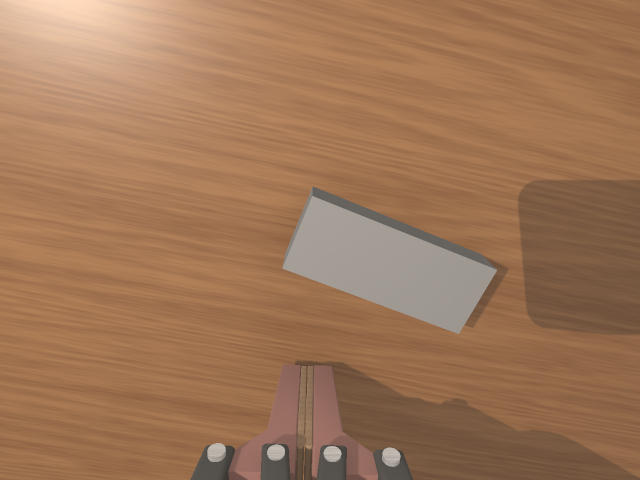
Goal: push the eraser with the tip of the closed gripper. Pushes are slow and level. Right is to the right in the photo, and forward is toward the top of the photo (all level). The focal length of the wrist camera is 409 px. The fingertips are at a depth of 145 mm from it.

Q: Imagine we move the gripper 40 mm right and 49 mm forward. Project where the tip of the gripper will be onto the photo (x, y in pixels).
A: [430, 251]

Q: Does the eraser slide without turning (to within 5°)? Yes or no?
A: No
